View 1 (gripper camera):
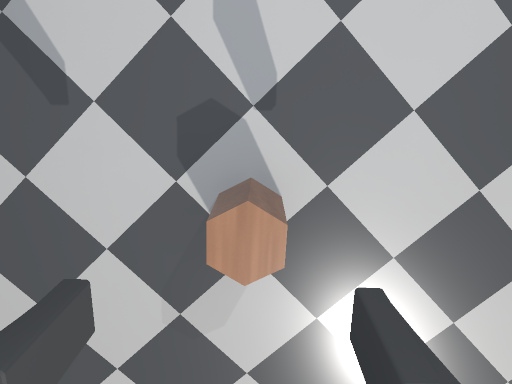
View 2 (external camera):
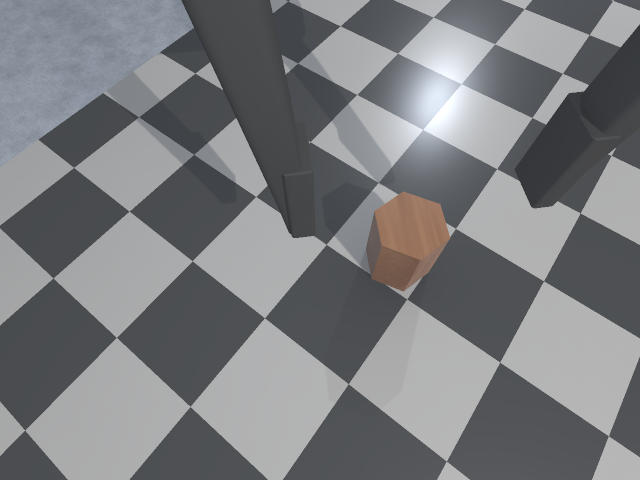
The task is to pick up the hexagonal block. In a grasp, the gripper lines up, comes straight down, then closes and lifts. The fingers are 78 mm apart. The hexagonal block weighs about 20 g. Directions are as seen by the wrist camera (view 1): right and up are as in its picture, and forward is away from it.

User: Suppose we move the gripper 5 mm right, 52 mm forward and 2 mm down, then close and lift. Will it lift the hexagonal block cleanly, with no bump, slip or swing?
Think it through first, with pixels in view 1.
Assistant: Open fingertips: (158, 272) and (331, 278)
Their height above the table: 22 mm
Way in: clear.
The fingers overlap it by 18 mm from their tips.
They meet a corner or a slope.
That's too steep for friction to hold.
Answer: No

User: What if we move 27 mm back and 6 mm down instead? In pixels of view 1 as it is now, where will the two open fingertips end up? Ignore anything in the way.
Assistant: (39, 368) and (383, 379)
